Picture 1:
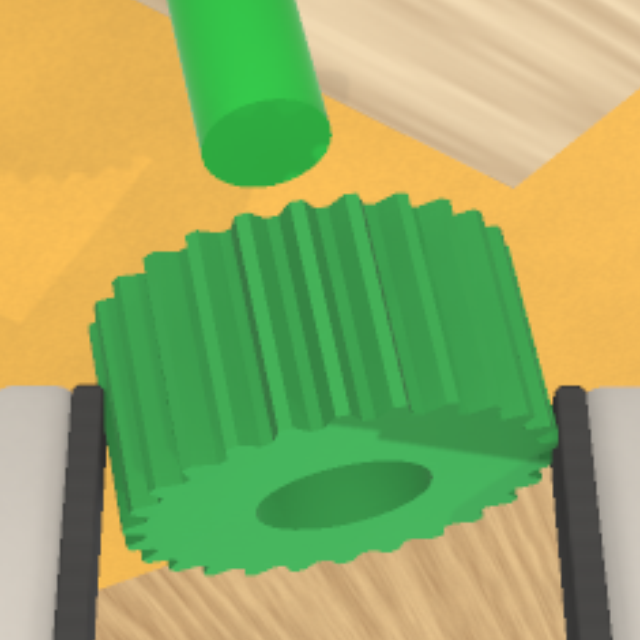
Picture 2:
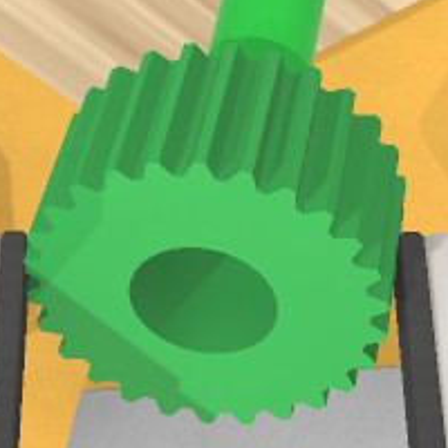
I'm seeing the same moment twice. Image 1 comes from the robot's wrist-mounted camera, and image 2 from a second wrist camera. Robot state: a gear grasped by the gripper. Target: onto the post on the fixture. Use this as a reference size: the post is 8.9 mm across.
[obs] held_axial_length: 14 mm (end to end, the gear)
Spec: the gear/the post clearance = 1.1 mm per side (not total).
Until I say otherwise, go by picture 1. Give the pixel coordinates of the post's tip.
[266, 144]
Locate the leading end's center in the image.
[301, 297]
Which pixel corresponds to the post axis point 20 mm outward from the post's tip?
[327, 387]
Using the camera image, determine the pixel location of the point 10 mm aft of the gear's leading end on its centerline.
[332, 442]
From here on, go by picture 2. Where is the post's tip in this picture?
[257, 71]
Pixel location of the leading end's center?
[233, 179]
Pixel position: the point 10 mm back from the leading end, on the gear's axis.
[211, 267]
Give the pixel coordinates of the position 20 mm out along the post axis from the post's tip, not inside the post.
[215, 268]
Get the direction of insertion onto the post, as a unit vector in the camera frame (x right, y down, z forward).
[0.16, -0.77, 0.62]
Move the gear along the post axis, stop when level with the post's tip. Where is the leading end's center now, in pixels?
[258, 63]
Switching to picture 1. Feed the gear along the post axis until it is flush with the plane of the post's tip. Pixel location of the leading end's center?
[266, 155]
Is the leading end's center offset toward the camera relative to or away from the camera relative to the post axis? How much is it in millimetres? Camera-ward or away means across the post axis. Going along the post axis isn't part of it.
away, 1.1 mm
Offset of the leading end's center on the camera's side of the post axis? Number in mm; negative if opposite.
-1.1
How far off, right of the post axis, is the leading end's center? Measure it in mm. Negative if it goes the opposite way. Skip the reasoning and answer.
-0.2
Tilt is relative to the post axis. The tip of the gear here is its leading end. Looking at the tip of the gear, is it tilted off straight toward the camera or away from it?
Toward
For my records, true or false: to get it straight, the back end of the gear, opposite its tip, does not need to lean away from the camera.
True
